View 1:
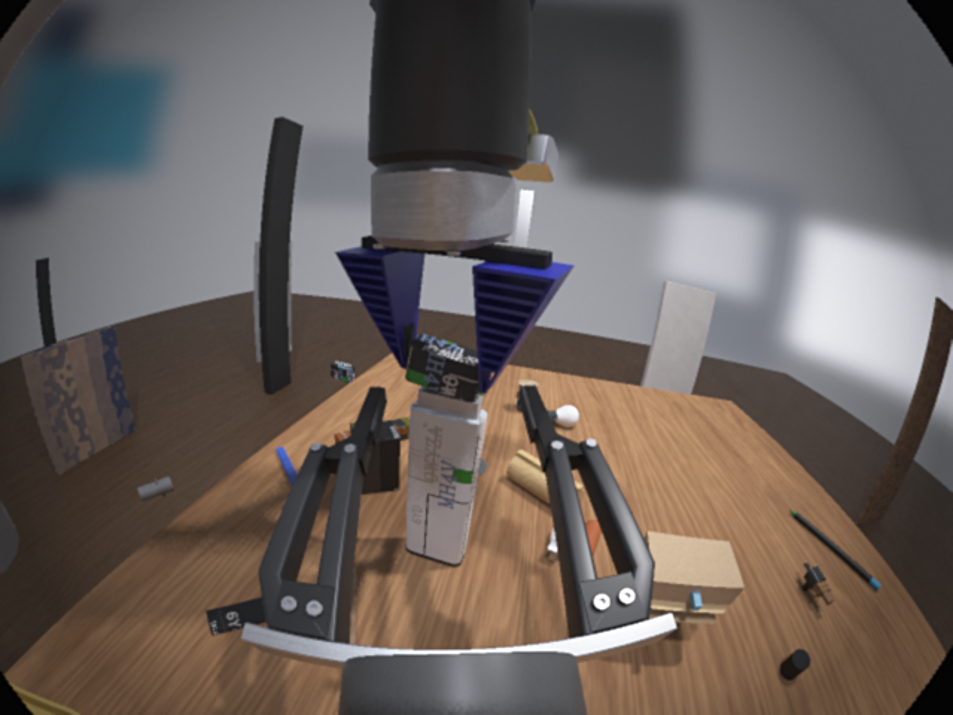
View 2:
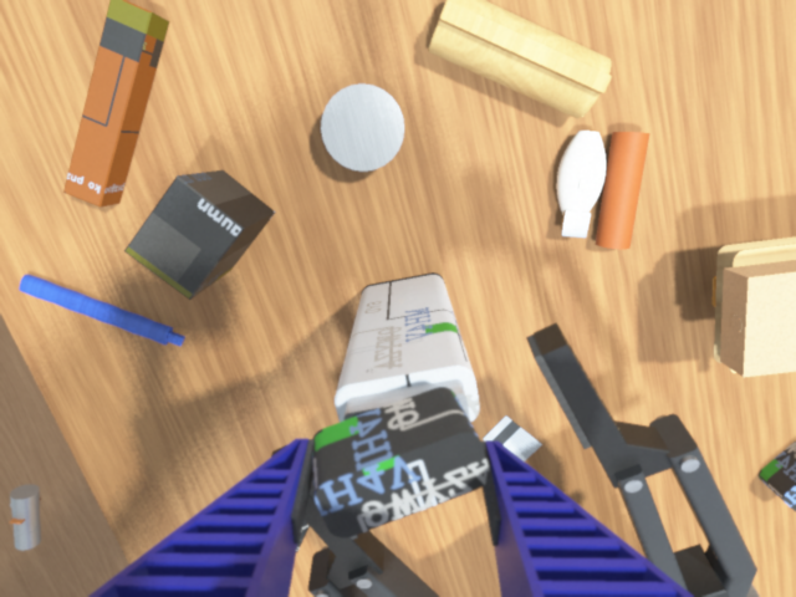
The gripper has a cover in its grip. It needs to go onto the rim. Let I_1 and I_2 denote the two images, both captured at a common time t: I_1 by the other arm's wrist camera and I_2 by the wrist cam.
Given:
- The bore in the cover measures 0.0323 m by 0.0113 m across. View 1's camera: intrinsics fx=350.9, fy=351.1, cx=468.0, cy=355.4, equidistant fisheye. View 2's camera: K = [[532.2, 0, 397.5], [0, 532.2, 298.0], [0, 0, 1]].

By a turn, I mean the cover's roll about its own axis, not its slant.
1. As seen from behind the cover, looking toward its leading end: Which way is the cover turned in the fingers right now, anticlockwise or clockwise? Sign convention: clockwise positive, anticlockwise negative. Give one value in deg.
-16.9
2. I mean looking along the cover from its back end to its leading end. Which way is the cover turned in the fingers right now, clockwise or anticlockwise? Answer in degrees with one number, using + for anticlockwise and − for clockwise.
16.9
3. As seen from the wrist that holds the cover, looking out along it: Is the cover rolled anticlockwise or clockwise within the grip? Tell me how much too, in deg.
16.9 degrees anticlockwise
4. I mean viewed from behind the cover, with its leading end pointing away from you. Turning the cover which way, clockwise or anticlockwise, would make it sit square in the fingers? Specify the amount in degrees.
16.9 degrees clockwise
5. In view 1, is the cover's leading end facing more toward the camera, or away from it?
away
